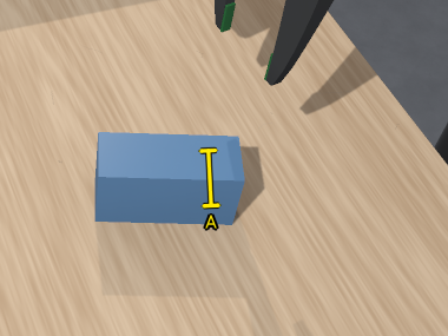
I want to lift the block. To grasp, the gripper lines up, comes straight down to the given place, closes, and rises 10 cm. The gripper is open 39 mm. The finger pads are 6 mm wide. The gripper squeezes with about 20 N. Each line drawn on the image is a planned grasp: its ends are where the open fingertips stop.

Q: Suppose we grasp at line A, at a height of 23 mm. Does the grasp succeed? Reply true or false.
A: true
